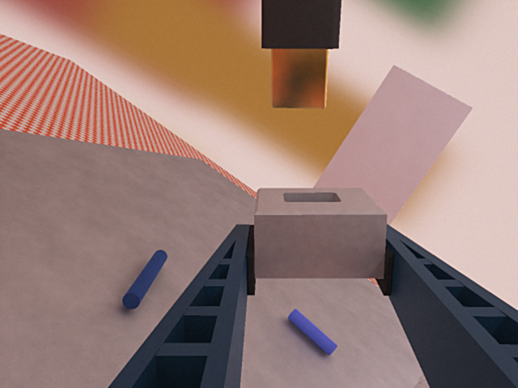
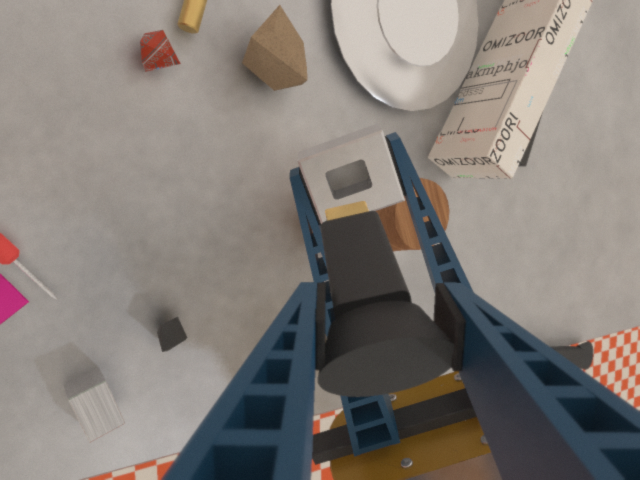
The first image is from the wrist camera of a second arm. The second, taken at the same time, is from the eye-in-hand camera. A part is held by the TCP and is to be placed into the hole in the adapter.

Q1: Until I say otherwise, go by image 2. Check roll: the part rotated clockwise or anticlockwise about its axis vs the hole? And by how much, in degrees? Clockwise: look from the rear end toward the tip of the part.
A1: clockwise, 7 degrees

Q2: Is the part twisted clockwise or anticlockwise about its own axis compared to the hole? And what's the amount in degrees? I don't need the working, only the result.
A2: clockwise, 7 degrees

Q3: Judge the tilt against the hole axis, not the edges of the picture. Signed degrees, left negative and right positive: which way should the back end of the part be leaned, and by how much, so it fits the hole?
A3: -3°

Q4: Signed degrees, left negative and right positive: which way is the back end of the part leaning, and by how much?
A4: +3°

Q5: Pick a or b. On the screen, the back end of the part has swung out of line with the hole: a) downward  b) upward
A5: a

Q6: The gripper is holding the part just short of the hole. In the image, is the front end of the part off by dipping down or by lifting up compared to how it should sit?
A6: up

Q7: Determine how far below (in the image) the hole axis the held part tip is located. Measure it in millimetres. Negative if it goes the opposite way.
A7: 6.0

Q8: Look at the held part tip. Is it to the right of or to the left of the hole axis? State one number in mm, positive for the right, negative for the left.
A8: -1.8

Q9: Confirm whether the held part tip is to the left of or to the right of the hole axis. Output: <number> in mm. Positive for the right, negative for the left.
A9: -1.8

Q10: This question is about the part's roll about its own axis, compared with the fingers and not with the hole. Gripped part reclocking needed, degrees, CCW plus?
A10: -12°

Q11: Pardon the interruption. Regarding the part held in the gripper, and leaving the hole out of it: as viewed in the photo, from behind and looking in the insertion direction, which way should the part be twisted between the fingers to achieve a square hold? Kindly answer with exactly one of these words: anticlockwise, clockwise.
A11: clockwise
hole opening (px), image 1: (311, 197)
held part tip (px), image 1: (299, 105)
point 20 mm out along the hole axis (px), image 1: (312, 118)
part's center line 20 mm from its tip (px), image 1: (301, 13)
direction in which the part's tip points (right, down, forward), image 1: [0.00, 0.93, 0.36]
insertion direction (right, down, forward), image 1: [0.01, 0.97, 0.23]
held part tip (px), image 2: (347, 217)
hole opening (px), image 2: (348, 179)
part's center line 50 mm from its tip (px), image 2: (372, 310)
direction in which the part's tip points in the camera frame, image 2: [-0.07, -0.45, 0.89]
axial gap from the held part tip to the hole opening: 23.4 mm
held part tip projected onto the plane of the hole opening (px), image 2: (343, 197)
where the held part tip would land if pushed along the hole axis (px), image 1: (298, 201)
